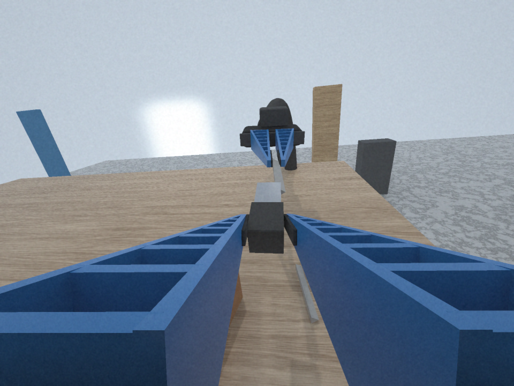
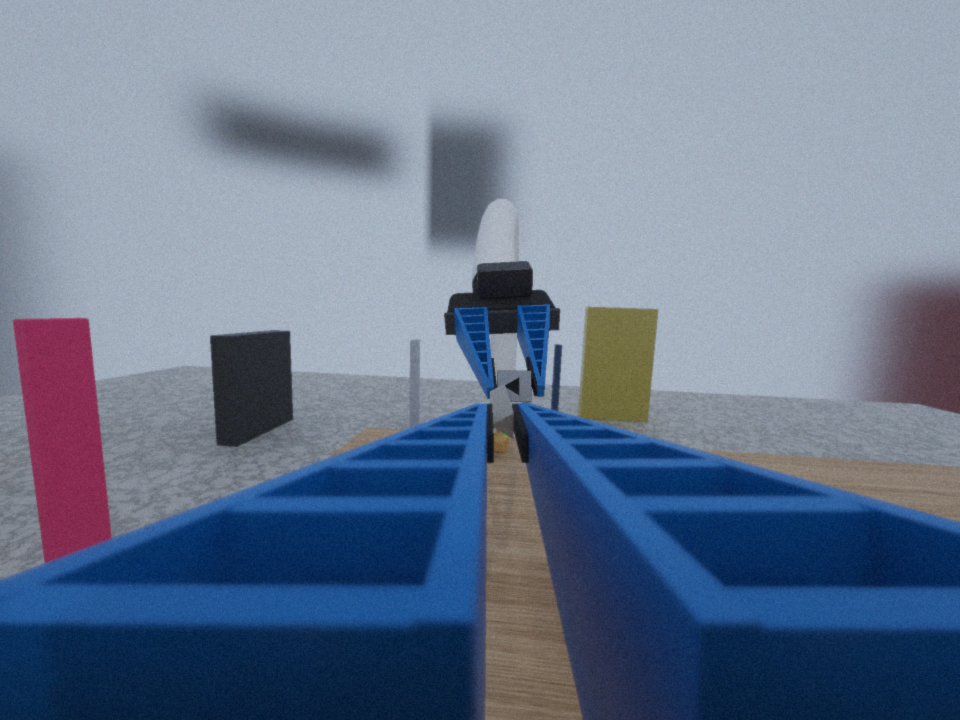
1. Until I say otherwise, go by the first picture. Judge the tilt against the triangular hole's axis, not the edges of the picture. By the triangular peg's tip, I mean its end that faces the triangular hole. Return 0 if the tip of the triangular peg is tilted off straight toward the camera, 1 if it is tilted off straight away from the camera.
0
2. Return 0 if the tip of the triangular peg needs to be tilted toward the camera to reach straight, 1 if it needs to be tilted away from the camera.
1
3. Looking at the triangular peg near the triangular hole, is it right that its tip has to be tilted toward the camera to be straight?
No
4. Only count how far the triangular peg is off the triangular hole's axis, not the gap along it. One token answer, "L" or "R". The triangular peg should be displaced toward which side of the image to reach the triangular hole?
L
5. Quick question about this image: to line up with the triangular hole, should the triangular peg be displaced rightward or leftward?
It should be displaced leftward.
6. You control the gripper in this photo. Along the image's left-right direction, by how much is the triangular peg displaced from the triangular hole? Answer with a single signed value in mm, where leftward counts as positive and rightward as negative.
-8 mm
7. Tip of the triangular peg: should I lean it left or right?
Left.
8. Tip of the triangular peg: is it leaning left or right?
Right.
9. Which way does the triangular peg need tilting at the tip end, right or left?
Left
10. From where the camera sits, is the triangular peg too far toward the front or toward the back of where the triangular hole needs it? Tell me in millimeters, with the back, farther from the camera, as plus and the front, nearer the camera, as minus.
+3 mm
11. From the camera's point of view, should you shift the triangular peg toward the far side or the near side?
The near side
